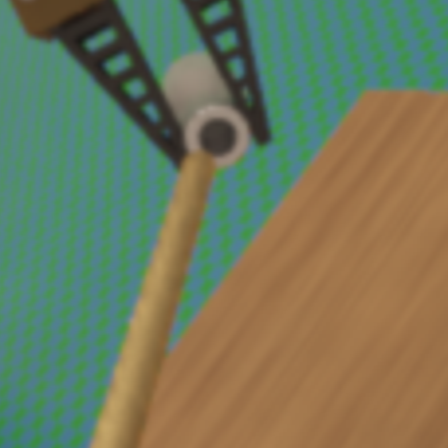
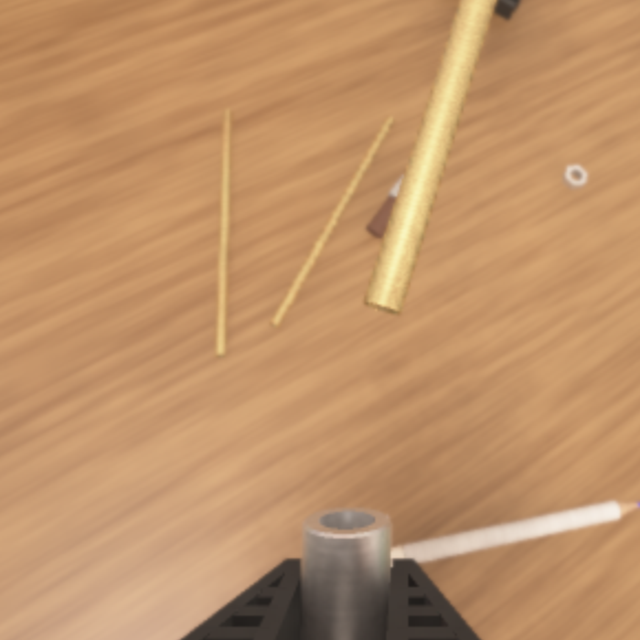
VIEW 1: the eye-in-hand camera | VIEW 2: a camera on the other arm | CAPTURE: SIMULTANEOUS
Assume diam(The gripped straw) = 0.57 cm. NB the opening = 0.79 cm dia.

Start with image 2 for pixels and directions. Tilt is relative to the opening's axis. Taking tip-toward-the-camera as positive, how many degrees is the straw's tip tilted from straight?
10.8 degrees
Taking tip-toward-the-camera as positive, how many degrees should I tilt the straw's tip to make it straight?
-10.8 degrees
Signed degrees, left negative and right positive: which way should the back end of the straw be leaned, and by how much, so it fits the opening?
-17.0°
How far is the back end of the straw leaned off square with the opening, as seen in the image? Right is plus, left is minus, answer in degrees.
17.0°
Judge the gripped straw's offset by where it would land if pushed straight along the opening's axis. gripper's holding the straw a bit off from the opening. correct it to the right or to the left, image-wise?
to the left
